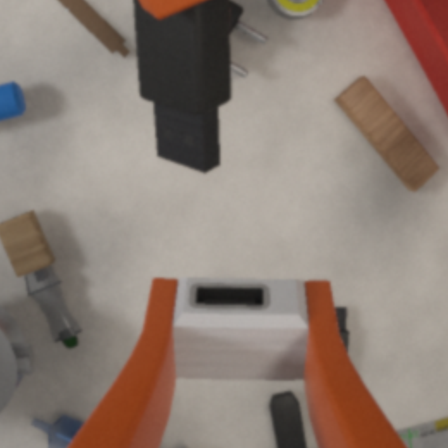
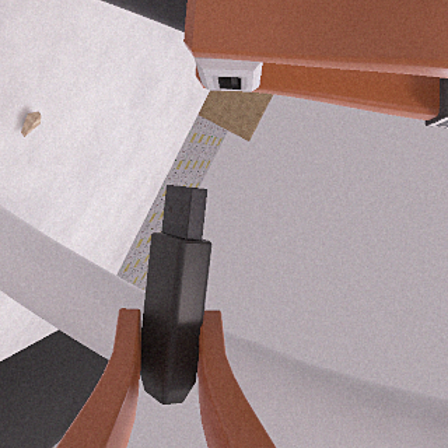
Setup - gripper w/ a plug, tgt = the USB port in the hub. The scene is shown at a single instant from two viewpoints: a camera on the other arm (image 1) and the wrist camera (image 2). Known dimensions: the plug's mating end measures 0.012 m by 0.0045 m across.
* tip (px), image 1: (188, 161)
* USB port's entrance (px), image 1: (229, 296)
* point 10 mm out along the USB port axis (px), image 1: (229, 254)
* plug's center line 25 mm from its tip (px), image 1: (181, 27)
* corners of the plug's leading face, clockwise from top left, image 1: (156, 157), (172, 149), (221, 165), (205, 174)
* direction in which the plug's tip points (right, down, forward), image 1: [0.01, 0.94, 0.34]
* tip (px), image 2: (186, 186)
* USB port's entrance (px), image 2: (230, 83)
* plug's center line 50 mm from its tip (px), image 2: (164, 385)
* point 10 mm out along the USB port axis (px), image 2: (228, 126)
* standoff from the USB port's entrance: 23.6 mm
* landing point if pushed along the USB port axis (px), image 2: (191, 89)
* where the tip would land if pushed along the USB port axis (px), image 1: (191, 263)
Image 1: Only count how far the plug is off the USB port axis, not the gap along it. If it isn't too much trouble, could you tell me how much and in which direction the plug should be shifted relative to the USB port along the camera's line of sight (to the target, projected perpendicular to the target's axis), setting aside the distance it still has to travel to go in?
10.1 mm toward the camera
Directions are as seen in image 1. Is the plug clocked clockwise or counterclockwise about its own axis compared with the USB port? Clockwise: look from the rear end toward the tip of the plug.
clockwise
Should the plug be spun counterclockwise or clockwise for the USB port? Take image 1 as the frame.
Counterclockwise
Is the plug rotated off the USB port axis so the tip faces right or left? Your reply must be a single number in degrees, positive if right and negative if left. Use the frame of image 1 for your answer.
2
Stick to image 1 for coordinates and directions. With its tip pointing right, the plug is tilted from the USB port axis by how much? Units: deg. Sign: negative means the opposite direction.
2
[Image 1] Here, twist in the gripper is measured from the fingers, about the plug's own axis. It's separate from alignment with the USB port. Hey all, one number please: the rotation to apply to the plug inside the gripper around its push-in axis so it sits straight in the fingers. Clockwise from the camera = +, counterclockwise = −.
-30°
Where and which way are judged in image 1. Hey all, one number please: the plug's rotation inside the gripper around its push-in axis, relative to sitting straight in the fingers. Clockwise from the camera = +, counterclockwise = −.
30°
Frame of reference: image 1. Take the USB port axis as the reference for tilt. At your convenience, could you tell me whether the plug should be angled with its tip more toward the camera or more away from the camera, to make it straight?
Away
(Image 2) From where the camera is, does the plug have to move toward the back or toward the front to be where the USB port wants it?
front
